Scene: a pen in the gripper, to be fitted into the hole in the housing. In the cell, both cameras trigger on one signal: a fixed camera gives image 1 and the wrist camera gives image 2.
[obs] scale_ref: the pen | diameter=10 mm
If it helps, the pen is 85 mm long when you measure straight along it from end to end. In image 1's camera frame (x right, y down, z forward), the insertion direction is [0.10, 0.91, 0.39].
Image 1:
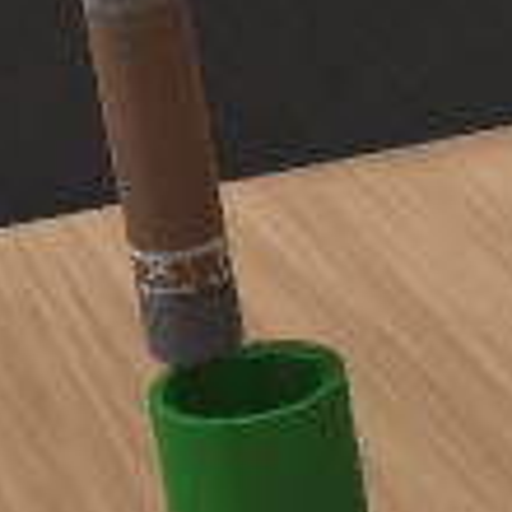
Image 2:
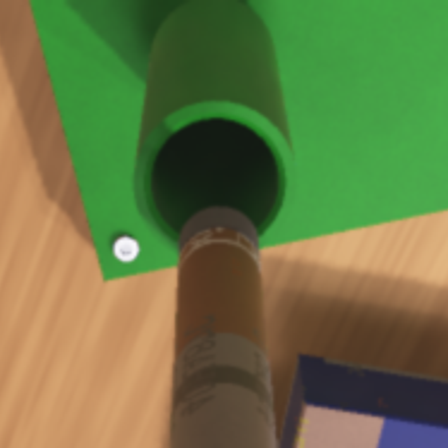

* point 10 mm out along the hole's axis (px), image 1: [230, 291]
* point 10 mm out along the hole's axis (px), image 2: [215, 212]
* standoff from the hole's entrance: 2.0 mm
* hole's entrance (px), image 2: [214, 184]

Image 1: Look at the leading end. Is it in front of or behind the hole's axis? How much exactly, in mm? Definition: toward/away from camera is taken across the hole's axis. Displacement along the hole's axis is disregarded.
behind, 5.2 mm

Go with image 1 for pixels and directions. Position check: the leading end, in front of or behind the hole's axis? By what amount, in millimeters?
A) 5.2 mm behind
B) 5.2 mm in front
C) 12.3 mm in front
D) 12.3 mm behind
A
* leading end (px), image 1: [197, 350]
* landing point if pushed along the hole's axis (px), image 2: [218, 237]

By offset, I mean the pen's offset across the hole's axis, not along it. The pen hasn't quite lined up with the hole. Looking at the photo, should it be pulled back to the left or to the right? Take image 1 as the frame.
It should be pulled back to the right.
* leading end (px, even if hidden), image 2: [218, 243]
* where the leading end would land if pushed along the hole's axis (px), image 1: [200, 368]
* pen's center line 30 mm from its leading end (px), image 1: [148, 77]
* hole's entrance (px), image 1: [246, 380]
